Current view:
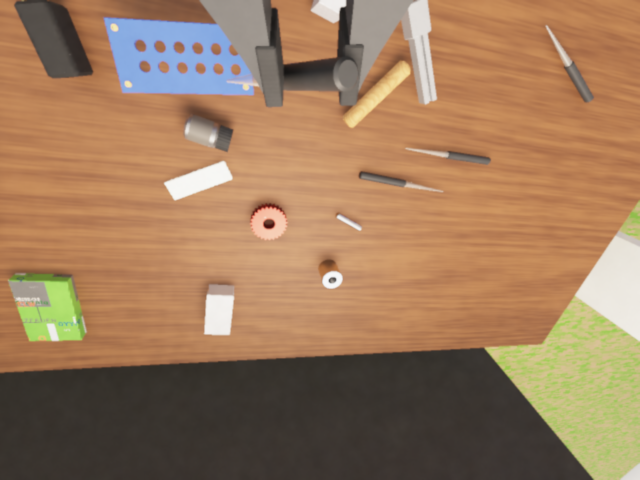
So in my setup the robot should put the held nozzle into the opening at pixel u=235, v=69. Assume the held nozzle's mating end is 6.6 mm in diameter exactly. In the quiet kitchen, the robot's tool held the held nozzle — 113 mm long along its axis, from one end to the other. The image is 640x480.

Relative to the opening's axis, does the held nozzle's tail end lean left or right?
right
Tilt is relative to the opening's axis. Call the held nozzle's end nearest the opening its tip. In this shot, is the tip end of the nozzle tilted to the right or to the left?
It's tilted to the left.
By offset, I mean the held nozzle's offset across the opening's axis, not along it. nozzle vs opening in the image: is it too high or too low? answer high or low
low
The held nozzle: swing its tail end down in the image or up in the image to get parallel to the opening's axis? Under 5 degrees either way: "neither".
neither
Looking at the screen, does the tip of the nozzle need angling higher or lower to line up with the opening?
Higher
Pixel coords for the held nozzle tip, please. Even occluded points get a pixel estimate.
[227, 80]
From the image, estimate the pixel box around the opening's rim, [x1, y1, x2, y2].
[230, 63, 241, 75]
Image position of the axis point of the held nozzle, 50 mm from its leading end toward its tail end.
[262, 78]
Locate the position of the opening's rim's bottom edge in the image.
[236, 75]
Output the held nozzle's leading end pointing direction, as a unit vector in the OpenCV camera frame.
[-0.53, -0.38, 0.76]
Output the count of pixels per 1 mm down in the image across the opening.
1.5
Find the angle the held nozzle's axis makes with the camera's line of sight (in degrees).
17 degrees
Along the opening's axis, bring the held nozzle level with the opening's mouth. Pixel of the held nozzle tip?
[233, 77]
